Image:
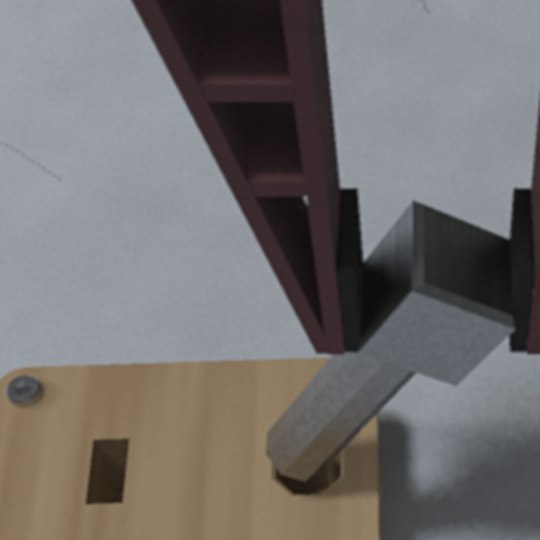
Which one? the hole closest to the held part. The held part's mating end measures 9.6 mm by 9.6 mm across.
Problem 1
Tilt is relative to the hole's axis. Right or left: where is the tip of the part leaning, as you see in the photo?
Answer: left
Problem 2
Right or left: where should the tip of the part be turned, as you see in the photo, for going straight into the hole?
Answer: right
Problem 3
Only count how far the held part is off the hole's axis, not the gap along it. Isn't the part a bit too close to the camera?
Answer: Yes
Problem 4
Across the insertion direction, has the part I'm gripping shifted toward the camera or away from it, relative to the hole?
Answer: It has shifted toward the camera.
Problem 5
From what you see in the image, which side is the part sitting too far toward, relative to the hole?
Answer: The left
